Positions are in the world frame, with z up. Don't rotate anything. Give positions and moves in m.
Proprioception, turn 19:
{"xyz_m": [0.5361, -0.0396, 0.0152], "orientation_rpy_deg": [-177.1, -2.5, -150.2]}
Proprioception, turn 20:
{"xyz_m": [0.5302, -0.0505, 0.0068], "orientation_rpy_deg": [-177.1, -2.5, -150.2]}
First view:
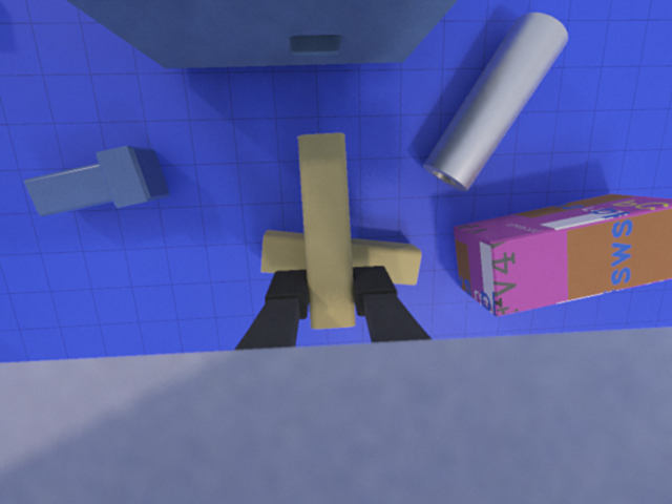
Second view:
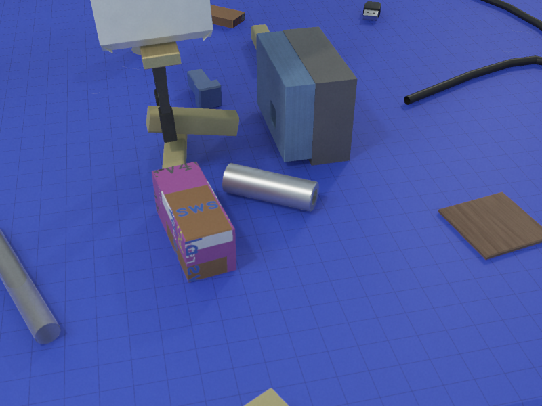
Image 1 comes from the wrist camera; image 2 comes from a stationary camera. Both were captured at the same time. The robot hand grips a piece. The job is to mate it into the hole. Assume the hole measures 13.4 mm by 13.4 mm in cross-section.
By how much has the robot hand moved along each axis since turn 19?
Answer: [-0.0059, -0.0109, -0.0084]
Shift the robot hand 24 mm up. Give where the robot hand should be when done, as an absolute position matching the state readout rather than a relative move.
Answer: [0.5302, -0.0505, 0.0308]
